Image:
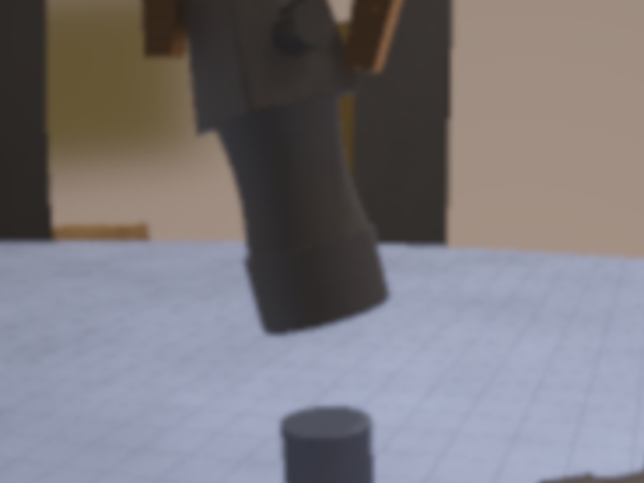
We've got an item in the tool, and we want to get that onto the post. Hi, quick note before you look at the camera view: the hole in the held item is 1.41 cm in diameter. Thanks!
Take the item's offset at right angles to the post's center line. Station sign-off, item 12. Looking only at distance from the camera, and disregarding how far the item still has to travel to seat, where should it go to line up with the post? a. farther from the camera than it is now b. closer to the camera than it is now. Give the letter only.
b
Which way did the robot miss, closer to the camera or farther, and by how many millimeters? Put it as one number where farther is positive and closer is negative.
+5.5 mm
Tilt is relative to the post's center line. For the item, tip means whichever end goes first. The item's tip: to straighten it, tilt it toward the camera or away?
Away, by 3°.
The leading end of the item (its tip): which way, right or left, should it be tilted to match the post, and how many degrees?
Left, 13°
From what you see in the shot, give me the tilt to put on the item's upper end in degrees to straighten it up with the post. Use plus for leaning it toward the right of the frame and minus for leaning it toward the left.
13°
